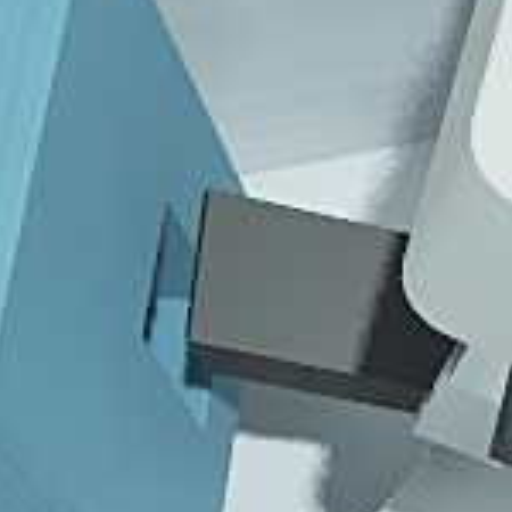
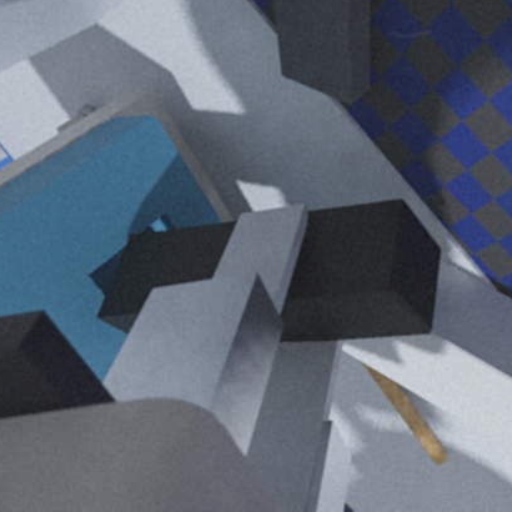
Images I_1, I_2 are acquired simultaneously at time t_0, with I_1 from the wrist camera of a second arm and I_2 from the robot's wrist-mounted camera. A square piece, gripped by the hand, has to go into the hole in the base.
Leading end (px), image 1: (202, 282)
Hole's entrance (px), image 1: (186, 316)
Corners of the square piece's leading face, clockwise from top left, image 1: (203, 193), (218, 234), (200, 365), (184, 335)
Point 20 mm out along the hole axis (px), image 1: (309, 319)
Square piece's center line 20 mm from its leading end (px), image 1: (333, 310)
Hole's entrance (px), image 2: (156, 278)
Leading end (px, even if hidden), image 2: (144, 294)
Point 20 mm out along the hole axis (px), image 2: (202, 286)
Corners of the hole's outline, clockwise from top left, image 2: (89, 274), (166, 213), (212, 281), (146, 344)
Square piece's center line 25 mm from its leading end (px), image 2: (224, 286)
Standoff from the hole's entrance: 4.9 mm
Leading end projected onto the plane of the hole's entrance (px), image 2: (133, 293)
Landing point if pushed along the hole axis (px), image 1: (171, 282)

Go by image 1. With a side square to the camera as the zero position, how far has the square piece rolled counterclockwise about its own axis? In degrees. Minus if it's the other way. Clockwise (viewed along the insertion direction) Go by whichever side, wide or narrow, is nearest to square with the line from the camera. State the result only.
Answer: -13

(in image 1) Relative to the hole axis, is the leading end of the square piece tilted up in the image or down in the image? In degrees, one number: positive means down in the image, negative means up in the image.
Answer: -11

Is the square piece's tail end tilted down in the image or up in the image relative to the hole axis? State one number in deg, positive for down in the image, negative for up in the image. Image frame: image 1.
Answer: 11

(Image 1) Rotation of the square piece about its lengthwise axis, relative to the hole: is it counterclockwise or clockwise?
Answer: Counterclockwise

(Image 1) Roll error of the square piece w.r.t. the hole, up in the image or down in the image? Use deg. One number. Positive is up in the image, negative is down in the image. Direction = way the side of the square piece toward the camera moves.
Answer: -21

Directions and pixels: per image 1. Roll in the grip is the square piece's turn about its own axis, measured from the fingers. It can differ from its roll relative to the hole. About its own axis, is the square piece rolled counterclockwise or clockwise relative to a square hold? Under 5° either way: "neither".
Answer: Counterclockwise

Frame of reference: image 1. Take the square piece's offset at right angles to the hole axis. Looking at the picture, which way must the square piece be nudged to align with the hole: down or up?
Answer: Down

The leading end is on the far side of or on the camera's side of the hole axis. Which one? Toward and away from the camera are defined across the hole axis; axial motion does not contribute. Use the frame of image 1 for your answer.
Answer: Camera's side

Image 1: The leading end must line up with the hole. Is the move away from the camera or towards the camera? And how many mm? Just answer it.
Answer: 4.9 mm away

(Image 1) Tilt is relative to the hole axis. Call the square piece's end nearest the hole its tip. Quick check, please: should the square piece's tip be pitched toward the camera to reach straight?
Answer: No

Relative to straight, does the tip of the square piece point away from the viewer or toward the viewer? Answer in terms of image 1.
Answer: toward

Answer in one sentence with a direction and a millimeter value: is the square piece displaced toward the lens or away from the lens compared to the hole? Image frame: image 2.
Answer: It is displaced 5.3 mm toward the lens.

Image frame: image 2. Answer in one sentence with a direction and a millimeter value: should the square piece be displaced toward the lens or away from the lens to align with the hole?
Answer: It should be displaced 5.3 mm away from the lens.

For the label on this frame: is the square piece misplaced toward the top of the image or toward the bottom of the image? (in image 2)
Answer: Bottom

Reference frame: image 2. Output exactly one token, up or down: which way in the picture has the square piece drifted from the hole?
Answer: down
